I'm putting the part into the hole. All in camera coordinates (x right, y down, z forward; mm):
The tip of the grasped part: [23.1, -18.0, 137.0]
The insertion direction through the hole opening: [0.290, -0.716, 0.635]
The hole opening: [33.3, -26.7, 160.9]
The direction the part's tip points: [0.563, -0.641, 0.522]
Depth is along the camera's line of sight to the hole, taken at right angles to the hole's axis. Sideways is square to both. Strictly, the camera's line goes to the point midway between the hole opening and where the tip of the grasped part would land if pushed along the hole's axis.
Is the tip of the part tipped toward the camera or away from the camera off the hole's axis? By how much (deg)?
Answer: toward, 3.3°

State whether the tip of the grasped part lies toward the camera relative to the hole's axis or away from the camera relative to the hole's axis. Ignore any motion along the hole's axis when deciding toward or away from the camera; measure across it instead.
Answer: toward

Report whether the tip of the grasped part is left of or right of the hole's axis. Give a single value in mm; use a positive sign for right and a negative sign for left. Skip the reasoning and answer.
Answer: -4

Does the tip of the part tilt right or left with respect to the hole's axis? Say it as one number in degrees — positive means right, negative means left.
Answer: +17.3
